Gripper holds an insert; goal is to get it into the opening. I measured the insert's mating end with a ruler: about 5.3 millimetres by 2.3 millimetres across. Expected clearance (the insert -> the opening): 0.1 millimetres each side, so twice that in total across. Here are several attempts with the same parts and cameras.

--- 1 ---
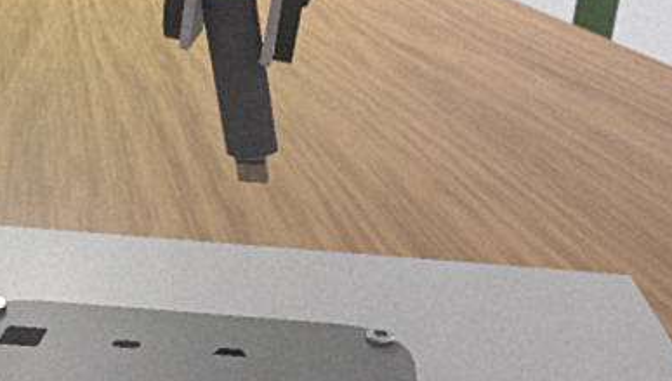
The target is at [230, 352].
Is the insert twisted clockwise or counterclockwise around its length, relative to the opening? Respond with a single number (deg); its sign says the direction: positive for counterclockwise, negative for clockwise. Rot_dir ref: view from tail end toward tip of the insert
-24.8
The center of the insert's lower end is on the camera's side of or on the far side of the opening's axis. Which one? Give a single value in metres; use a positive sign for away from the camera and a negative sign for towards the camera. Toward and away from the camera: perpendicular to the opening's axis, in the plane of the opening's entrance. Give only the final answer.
0.0087
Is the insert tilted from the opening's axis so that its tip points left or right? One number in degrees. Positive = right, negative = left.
11.2
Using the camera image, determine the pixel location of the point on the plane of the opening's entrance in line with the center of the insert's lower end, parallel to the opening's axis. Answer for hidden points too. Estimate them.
[249, 328]
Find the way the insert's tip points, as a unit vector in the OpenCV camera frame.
[0.12, 0.87, 0.48]

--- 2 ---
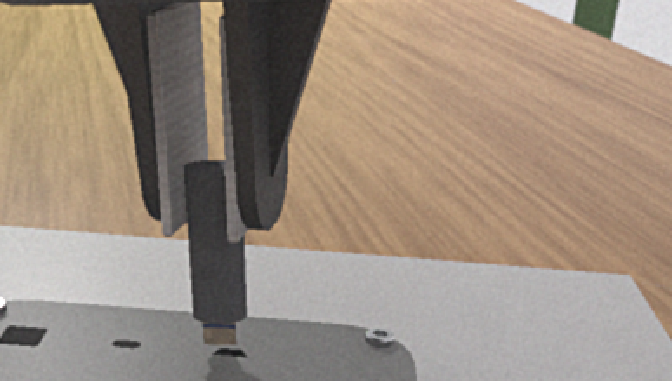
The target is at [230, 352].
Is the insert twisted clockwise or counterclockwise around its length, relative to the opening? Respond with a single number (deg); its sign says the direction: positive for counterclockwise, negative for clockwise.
-2.3
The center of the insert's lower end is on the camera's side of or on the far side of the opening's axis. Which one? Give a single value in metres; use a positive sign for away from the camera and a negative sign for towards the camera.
0.0003
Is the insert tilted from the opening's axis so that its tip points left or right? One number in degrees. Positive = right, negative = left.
4.3
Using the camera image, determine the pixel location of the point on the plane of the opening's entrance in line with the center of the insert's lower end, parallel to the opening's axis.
[221, 351]
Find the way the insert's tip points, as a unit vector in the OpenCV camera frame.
[0.00, 0.89, 0.45]

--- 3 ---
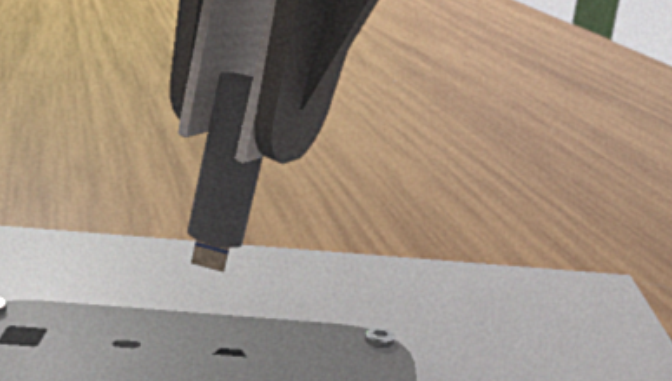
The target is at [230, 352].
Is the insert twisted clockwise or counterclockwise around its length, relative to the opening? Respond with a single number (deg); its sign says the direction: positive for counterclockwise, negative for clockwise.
-3.3
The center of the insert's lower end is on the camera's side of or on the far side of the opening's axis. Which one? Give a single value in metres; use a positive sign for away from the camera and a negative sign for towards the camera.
0.0000
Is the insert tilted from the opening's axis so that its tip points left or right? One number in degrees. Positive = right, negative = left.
-10.0
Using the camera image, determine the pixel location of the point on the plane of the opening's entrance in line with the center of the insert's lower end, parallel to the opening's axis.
[206, 351]
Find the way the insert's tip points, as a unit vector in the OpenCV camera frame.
[-0.25, 0.86, 0.45]

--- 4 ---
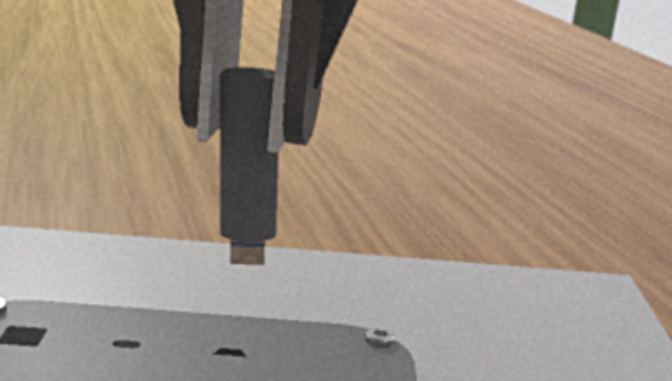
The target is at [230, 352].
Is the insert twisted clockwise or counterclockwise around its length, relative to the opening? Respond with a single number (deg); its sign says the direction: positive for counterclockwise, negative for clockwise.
1.9
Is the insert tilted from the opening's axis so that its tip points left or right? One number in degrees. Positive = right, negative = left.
1.7
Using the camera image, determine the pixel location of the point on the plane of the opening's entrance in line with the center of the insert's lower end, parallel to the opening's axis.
[243, 352]
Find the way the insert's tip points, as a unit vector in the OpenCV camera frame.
[-0.04, 0.87, 0.49]

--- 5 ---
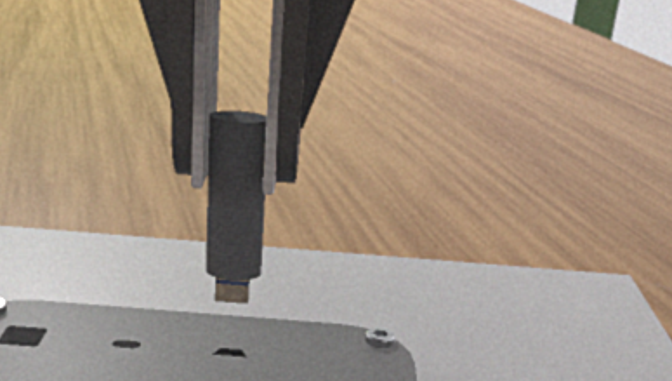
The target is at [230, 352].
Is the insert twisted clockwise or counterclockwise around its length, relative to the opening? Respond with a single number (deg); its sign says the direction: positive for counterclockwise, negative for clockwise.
0.0
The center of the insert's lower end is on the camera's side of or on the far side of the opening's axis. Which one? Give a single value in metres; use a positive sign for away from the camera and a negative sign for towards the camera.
0.0000
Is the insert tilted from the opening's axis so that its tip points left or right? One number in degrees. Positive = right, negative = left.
0.0
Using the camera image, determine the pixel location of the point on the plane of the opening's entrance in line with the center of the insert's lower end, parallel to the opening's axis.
[230, 352]
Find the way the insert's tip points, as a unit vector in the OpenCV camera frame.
[-0.07, 0.89, 0.46]

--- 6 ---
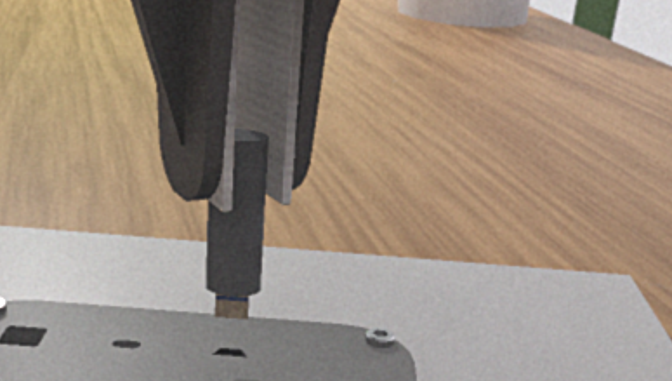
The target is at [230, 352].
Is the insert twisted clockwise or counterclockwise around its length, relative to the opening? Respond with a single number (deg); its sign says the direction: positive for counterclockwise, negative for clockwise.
0.0
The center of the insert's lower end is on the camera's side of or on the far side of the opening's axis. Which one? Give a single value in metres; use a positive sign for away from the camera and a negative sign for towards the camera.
0.0000
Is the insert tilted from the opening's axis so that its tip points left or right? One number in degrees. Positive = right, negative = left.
0.1
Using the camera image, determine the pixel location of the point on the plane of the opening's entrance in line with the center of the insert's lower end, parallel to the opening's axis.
[230, 352]
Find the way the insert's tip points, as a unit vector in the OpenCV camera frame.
[-0.07, 0.89, 0.46]

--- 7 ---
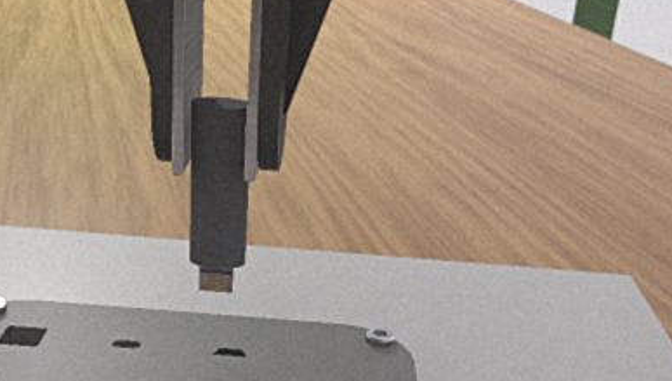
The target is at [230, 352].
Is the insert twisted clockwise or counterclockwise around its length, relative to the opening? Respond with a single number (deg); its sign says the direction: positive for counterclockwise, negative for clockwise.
-1.6
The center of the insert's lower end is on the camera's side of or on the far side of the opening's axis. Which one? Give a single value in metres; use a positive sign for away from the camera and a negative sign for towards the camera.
-0.0005
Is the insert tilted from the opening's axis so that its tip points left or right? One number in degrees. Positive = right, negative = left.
0.1
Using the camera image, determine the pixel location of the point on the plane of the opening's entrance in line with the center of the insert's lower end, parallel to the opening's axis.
[214, 353]
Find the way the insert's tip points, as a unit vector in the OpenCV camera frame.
[-0.07, 0.89, 0.46]

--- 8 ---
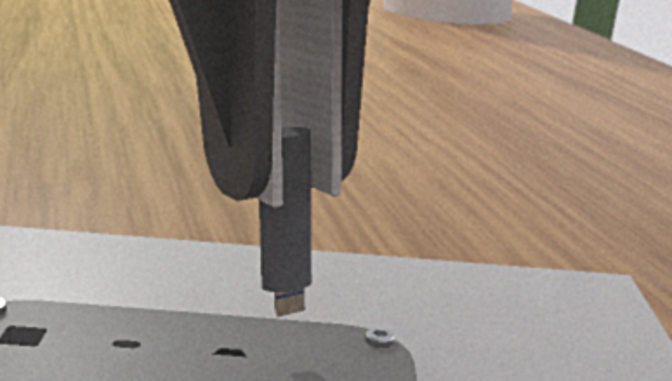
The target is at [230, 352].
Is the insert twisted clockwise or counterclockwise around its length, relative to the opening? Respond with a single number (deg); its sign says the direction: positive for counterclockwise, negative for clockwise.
33.2
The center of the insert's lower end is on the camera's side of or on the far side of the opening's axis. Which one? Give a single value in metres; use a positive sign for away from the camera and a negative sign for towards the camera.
0.0029
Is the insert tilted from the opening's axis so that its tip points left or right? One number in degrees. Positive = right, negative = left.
4.5
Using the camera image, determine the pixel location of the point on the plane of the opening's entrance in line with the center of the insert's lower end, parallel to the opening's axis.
[285, 346]
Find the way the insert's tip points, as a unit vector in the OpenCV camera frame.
[0.01, 0.91, 0.41]
